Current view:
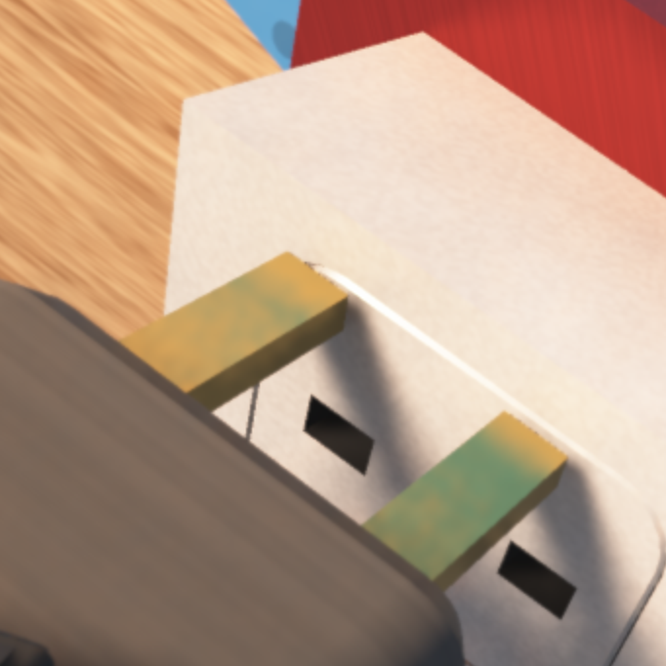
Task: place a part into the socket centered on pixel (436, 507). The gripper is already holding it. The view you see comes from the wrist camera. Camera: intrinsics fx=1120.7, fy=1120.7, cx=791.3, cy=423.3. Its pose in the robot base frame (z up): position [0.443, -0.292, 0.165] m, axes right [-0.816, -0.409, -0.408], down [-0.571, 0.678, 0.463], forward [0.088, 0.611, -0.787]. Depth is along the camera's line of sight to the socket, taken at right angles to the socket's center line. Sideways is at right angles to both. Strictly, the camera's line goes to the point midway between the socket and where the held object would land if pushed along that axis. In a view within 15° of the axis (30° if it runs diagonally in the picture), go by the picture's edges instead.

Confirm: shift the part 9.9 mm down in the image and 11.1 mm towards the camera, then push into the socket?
Not yet. That move goes the wrong way. Tilt the part's rear end 6° towards the camera, pivoting on its tip. Move the part 9.9 mm down in the image and 11.1 mm away from the camera. Then guide it straight in.

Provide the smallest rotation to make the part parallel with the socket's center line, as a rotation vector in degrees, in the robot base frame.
[6, -1, 0]

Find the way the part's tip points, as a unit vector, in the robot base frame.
[-0.01, -0.11, -0.99]

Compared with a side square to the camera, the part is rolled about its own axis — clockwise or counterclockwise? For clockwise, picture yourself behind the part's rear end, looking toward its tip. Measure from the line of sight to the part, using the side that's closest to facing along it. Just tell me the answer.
Counterclockwise

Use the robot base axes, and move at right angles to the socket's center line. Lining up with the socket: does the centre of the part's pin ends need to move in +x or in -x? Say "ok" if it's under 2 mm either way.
-x
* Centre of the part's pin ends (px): [426, 366]
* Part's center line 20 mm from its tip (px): [219, 511]
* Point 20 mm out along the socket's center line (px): [257, 649]
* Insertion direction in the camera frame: [0.41, -0.46, 0.79]
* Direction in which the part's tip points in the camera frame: [0.46, -0.53, 0.71]

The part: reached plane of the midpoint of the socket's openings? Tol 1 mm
Yes
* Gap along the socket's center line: 0.5 mm
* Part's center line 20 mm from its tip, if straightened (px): [224, 494]
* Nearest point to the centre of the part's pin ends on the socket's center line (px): [432, 510]
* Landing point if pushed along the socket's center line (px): [430, 363]
